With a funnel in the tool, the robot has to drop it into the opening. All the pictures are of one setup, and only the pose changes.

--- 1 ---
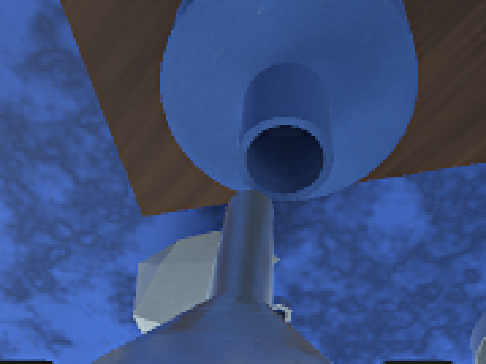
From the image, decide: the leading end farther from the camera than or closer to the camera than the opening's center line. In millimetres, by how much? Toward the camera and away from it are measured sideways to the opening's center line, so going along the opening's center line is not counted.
12 mm farther

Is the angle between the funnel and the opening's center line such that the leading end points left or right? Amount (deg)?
1 degree right
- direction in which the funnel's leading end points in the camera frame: [0.10, -0.67, 0.74]

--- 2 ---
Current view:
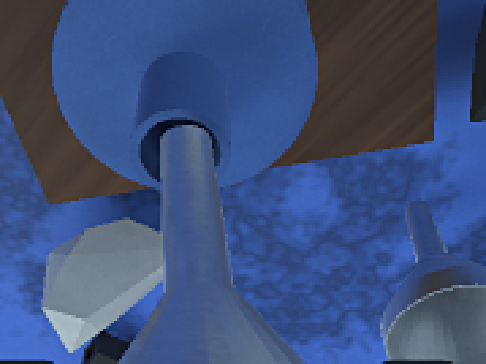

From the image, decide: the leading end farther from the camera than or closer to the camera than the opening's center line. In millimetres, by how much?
4 mm closer

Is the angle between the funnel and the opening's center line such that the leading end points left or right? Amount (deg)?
7 degrees left
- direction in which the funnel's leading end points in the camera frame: [-0.09, -0.89, 0.45]

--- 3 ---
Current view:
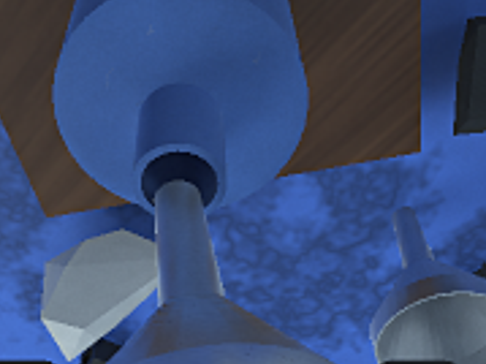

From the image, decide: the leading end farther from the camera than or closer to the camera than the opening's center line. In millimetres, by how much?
3 mm farther

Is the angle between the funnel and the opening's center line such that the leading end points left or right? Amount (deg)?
6 degrees left
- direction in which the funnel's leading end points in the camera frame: [-0.13, -0.70, 0.70]

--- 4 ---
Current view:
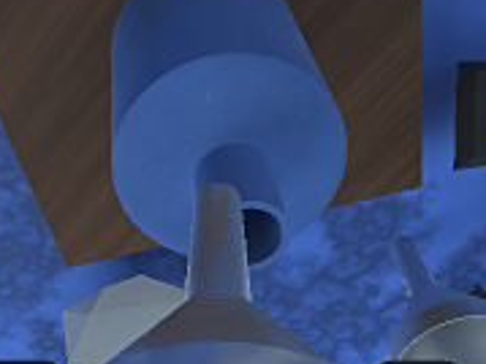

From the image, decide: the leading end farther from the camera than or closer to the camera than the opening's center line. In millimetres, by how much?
14 mm closer

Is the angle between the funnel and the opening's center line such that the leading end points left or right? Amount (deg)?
7 degrees right
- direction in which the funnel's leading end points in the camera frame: [0.00, -0.70, 0.72]

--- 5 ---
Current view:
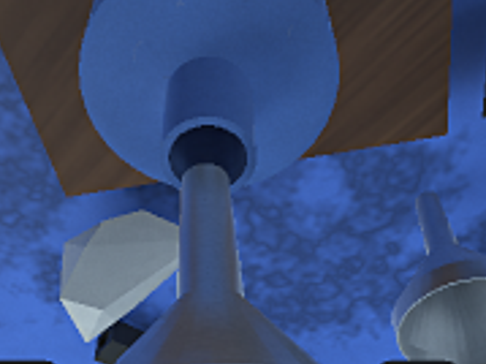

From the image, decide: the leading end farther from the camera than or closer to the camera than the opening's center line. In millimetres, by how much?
4 mm farther

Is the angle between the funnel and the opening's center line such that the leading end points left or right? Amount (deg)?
2 degrees left
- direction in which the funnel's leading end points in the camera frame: [-0.04, -0.77, 0.64]

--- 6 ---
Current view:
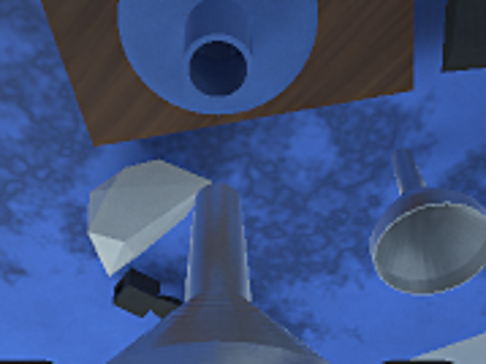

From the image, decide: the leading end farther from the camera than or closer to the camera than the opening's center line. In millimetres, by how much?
0 mm

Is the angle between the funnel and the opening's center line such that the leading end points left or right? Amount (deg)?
0 degrees
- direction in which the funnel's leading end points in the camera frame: [0.00, -0.70, 0.72]

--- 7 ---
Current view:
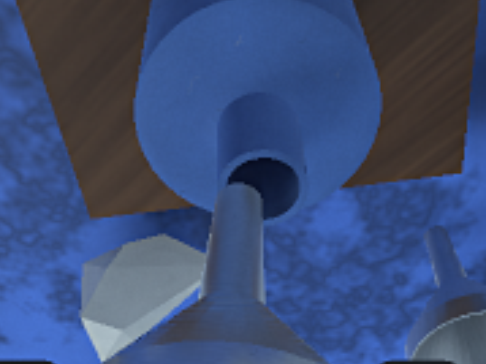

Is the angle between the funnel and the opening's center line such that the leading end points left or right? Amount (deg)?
4 degrees right
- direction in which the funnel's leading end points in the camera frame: [0.07, -0.70, 0.72]
